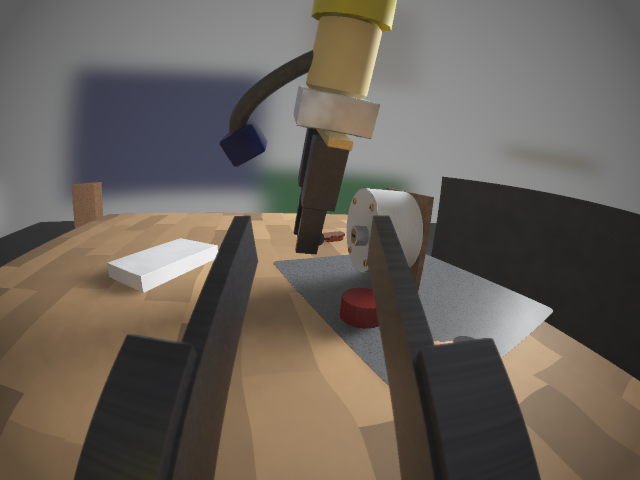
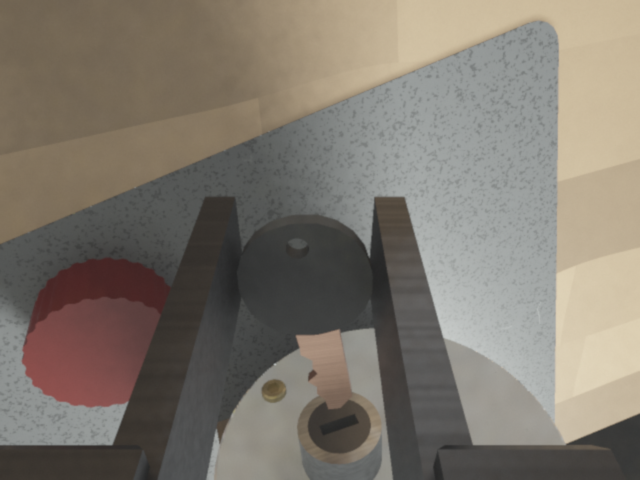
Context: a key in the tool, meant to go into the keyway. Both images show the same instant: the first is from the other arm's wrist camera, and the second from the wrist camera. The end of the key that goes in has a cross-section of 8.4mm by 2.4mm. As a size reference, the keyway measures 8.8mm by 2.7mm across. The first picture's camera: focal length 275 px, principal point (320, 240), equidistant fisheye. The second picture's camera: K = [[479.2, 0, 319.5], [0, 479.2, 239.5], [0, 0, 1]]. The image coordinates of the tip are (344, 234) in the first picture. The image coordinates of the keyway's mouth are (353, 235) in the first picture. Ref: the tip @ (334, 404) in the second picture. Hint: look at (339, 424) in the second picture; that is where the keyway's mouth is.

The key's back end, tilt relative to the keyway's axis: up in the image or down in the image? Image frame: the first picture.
down

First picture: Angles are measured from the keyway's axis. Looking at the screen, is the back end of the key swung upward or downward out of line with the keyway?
downward

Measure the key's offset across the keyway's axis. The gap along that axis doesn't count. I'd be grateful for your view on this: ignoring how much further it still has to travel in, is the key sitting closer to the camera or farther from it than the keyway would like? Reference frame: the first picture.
closer

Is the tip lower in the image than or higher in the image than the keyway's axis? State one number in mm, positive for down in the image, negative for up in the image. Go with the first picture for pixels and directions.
-1.3

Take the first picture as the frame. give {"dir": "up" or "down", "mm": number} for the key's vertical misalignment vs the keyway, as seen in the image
{"dir": "up", "mm": 1.3}

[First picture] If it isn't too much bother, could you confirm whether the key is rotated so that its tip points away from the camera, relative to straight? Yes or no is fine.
Yes

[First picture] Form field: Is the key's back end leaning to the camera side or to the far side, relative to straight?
The back end leans 3° to the camera side.

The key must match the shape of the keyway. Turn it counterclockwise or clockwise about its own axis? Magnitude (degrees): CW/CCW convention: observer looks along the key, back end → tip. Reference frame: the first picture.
19° counterclockwise

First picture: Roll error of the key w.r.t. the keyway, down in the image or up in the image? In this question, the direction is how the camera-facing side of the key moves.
down
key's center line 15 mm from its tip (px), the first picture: (329, 235)
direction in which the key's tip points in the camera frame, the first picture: [0.95, -0.11, 0.29]
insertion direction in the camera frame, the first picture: [0.97, 0.01, 0.25]
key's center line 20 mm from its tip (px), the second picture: (317, 332)
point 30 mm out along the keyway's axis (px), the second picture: (330, 327)
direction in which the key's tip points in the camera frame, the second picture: [0.17, 0.86, 0.48]
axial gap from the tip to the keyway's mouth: 9.7 mm
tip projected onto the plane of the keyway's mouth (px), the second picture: (337, 432)
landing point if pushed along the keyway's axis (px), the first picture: (354, 234)
